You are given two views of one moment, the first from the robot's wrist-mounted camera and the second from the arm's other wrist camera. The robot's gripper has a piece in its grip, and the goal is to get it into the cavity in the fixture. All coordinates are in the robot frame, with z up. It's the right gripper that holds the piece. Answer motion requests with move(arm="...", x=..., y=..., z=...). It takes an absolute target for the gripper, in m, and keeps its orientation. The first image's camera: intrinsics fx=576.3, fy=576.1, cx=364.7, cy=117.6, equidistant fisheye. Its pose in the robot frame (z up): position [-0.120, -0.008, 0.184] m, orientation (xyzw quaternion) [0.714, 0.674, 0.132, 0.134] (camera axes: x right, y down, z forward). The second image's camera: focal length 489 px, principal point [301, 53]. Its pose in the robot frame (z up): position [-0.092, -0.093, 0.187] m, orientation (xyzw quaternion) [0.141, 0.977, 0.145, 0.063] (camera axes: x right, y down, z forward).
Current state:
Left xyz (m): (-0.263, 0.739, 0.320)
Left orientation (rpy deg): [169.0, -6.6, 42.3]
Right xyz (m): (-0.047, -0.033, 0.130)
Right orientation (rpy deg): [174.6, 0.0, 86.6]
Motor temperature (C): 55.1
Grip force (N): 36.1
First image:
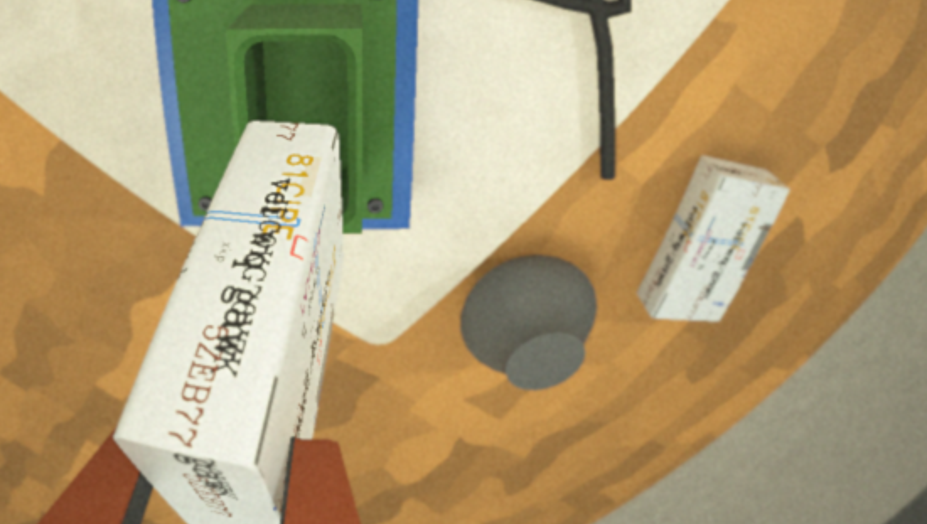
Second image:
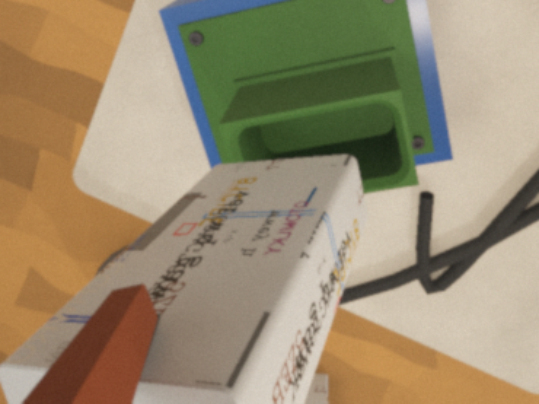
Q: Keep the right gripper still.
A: move(arm="right", x=-0.047, y=-0.033, z=0.130)

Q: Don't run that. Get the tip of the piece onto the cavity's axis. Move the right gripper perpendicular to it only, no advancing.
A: move(arm="right", x=-0.055, y=-0.034, z=0.130)
